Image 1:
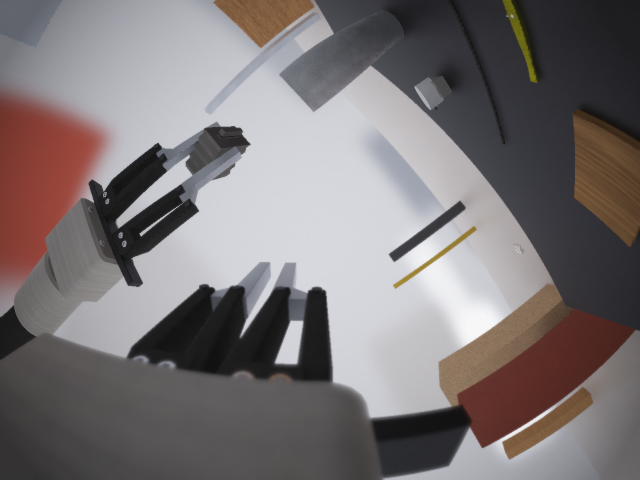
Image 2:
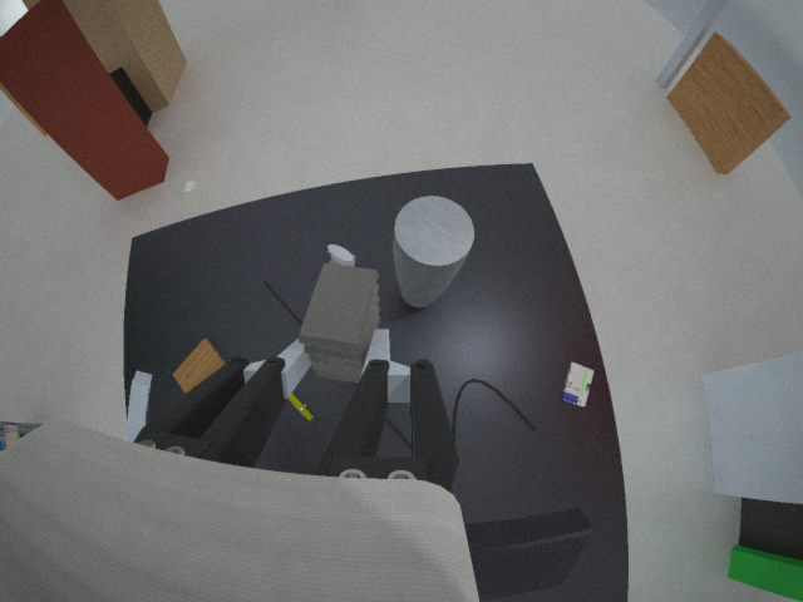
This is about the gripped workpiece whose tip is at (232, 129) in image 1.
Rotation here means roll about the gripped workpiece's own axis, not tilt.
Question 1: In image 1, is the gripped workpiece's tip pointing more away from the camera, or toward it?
toward
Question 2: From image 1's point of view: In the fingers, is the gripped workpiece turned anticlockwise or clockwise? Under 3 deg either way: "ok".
anticlockwise
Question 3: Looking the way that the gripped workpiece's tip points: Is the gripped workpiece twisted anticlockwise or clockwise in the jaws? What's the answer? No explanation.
clockwise
